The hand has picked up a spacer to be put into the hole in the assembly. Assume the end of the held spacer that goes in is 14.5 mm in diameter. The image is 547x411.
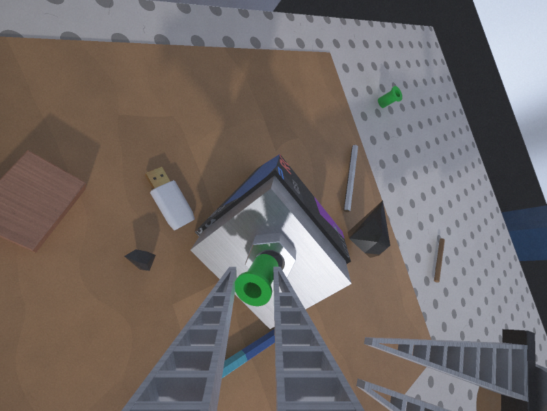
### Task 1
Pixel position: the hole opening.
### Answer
(270, 262)
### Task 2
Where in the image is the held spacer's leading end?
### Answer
(266, 265)
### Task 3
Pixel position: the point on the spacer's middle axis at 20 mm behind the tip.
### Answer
(254, 286)
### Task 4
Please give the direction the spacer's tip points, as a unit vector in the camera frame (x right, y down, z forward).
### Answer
[0.29, -0.39, 0.88]
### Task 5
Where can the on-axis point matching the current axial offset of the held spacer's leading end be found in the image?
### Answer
(269, 265)
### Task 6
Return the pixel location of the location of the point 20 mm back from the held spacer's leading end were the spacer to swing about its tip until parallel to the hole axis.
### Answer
(261, 287)
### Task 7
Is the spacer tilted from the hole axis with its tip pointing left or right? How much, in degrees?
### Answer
right, 11°
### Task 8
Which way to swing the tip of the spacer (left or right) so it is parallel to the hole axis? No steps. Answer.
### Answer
left
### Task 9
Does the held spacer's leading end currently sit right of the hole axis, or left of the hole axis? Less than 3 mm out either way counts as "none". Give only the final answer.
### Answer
none
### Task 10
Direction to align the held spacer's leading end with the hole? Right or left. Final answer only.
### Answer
right
